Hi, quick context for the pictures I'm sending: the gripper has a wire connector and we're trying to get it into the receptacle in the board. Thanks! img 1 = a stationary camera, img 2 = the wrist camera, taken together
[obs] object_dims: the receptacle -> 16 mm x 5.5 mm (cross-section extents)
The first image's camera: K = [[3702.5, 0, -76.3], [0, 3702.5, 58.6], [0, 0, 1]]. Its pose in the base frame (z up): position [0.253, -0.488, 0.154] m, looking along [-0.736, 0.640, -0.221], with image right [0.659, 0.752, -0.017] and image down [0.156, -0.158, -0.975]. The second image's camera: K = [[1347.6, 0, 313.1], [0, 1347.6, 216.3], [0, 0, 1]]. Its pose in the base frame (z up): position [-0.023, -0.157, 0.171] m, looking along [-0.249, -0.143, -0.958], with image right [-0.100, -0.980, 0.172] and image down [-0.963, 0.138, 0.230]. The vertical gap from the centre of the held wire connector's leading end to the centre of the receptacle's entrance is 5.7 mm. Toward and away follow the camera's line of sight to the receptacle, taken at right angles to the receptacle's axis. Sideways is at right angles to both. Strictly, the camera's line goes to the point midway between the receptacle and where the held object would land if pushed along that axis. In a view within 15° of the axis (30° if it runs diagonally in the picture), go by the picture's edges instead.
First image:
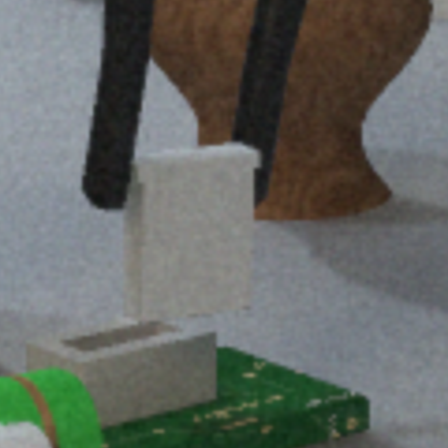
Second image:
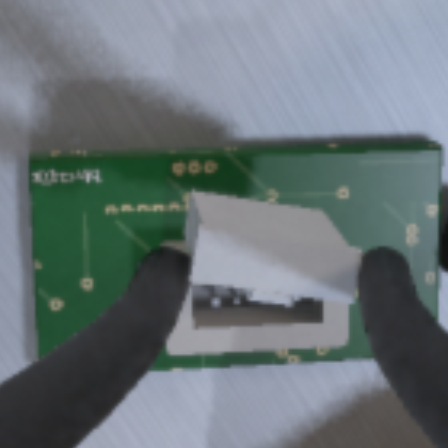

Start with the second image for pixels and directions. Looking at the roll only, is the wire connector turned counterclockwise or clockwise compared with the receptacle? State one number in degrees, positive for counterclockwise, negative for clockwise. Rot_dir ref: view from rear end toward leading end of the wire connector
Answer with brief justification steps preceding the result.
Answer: Across its leading end, its midline runs from (187, 211) to (318, 230)
Matched to the receptacle, that would run from (186, 223) to (319, 218)
So it's rolled about 11° clockwise
So: -11
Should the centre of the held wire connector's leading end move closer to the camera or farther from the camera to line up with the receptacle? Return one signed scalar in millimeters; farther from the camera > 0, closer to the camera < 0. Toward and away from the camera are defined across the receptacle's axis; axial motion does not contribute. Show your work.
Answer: The second image: leading end at (253, 220), receptacle at (258, 304)
The first image: leading end at (187, 312), receptacle at (121, 335)
Let g be the gap along the axis, d the offset away from the second image's camera, and s the offset to the right in the second image
s ≈ 3.9 mm
In the second image it looks -9.0 mm out along the axis: 0.32 g + 0.95 d - 0.04 s = -9.0
In the first image it looks 2.9 mm out along the axis: 0.96 g + 0.13 d - 0.26 s = 2.9
Solving: g = 5.6 mm, d = -11.2 mm
So: 11.2
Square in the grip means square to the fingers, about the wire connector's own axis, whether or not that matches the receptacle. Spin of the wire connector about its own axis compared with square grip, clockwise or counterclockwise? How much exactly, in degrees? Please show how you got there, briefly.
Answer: Across its leading end, its midline runs from (187, 211) to (318, 230)
Square in the fingers, that would run from (186, 223) to (319, 218)
So it's rolled about 11° clockwise
So: 11° clockwise
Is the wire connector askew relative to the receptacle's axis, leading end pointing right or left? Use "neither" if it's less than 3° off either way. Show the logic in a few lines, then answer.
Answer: Leading end at (253, 220)
20 mm back along its center line: (276, 266)
If it were straight, that would be at (278, 266)
The difference has a component of 1.5 px left
At about 9.83 px/mm, that's 1.5 / 9.83 = 0.2 mm
Its rear end leans asin(0.2 / 20) = 1° that way, so its leading end points right
So: neither
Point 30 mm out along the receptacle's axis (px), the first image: (120, 107)
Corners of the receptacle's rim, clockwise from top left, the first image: (58, 342), (156, 319), (183, 329), (84, 352)
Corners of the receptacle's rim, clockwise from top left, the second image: (192, 285), (322, 279), (322, 322), (192, 329)
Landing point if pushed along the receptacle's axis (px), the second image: (247, 209)
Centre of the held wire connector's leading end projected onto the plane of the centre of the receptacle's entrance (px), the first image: (187, 355)
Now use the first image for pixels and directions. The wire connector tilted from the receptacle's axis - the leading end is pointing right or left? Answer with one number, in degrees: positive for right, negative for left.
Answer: -1
